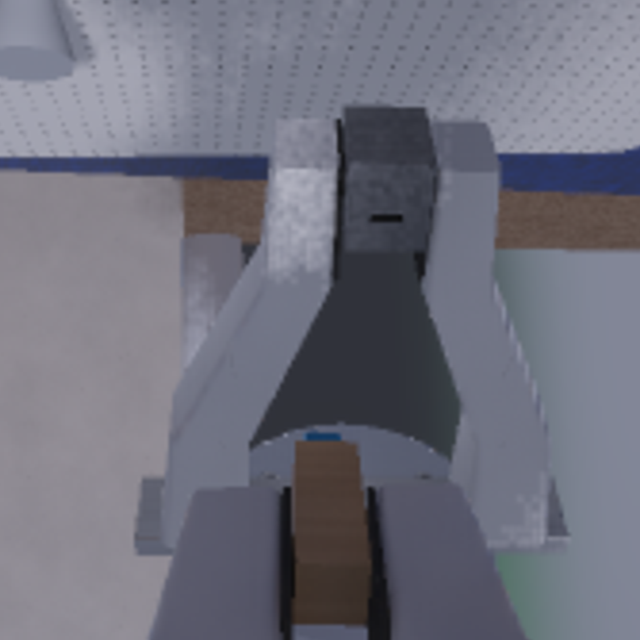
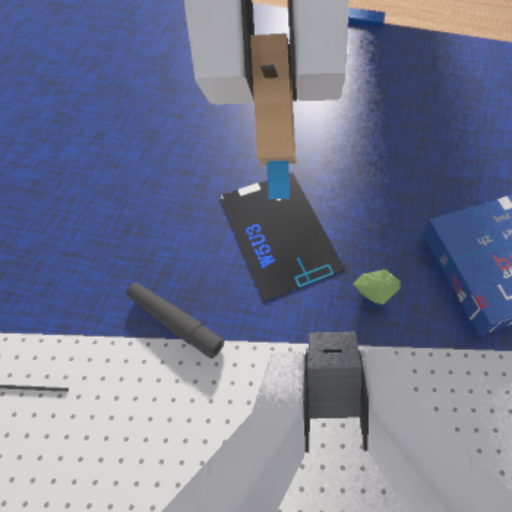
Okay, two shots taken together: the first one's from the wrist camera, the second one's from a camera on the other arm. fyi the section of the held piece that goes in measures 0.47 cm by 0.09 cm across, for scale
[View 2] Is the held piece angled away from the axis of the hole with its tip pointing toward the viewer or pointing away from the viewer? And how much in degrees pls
20° toward
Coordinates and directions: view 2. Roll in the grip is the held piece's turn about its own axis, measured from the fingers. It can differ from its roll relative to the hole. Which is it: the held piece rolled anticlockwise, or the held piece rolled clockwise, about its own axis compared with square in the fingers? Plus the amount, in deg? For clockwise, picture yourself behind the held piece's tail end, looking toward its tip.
Hard to tell from this view: probably between 28° clockwise and 3° anticlockwise. I'd look again from closer, or from another side.
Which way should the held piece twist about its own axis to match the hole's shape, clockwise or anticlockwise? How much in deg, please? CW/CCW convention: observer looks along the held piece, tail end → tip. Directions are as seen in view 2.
Unclear from this view: somewhere between 21° clockwise and 10° anticlockwise. I'd look again from closer, or from another side.
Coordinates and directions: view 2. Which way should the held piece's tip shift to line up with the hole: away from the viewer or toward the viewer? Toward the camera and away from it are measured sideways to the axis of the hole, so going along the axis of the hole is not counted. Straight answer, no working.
Away
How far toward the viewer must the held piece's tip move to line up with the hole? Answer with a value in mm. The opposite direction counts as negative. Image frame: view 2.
-3.0
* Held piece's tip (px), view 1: (323, 435)
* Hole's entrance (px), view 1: (386, 218)
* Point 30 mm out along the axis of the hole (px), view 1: (404, 356)
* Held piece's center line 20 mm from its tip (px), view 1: (327, 523)
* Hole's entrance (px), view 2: (332, 351)
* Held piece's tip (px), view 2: (279, 198)
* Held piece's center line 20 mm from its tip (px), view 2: (274, 104)
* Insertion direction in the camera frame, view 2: [0.02, 0.93, 0.38]
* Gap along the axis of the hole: 40.8 mm
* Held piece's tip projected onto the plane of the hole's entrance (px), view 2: (289, 359)
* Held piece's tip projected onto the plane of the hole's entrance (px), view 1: (313, 235)
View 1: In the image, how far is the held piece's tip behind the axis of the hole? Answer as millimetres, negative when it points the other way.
1.9
